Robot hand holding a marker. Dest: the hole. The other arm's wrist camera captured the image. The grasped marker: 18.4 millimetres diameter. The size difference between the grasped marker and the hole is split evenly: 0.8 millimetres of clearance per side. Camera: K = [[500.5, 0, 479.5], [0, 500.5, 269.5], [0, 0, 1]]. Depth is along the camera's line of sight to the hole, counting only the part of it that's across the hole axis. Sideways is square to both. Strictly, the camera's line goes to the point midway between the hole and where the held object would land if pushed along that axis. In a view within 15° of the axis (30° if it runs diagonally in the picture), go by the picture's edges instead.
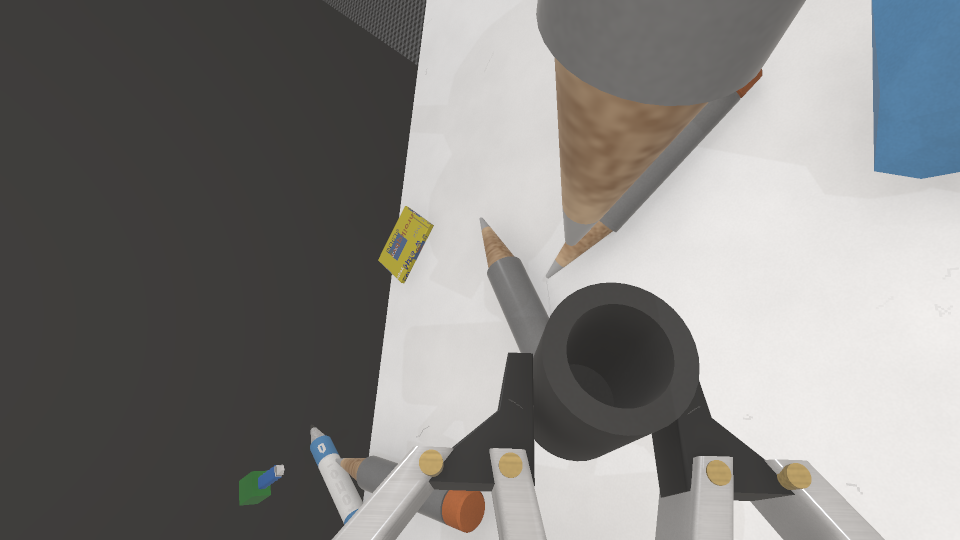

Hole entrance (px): [620, 353]
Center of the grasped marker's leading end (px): [571, 240]
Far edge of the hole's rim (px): [643, 312]
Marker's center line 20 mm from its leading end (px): [604, 148]
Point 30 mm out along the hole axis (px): [680, 288]
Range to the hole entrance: 9.8 cm
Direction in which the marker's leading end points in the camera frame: [-0.01, 0.44, 0.90]
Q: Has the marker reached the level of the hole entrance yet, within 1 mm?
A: No
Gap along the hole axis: 28 mm
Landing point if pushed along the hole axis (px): [545, 310]
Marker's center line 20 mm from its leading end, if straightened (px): [604, 148]
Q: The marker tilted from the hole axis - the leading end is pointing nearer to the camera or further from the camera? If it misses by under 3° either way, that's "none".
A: none
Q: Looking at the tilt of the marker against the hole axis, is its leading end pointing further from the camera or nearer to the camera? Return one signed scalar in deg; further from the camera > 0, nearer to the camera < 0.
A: 0
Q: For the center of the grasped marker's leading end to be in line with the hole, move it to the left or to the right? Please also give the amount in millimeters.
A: 16 mm right
